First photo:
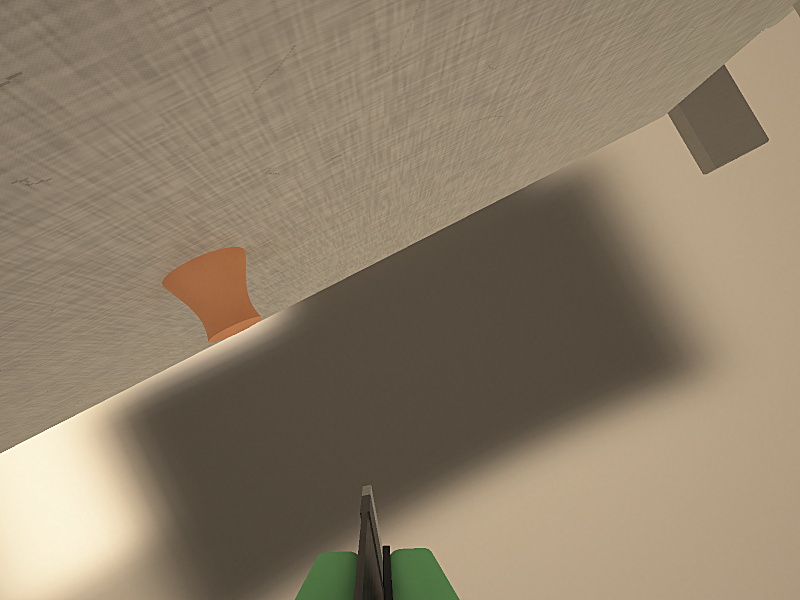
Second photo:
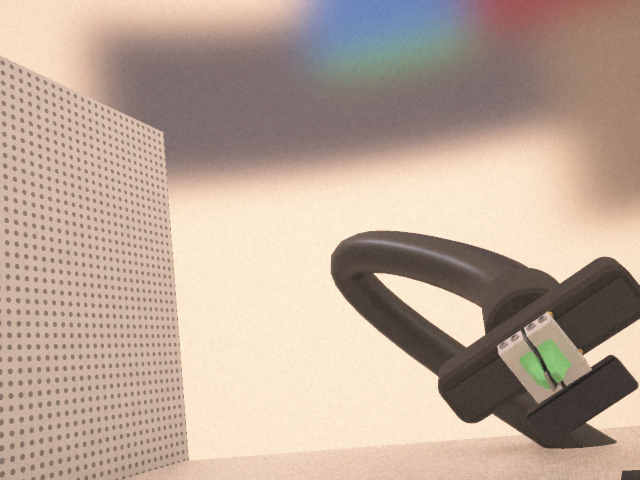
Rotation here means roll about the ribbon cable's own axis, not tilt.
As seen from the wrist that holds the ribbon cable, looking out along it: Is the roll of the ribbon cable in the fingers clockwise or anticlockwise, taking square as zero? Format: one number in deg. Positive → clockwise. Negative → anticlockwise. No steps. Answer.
-10

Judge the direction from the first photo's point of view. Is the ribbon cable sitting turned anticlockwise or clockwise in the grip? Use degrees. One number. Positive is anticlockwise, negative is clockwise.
10

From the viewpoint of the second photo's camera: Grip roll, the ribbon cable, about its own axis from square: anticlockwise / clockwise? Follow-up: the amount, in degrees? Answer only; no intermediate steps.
10 deg clockwise

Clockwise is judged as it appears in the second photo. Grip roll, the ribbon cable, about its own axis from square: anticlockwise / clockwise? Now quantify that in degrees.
10 deg clockwise
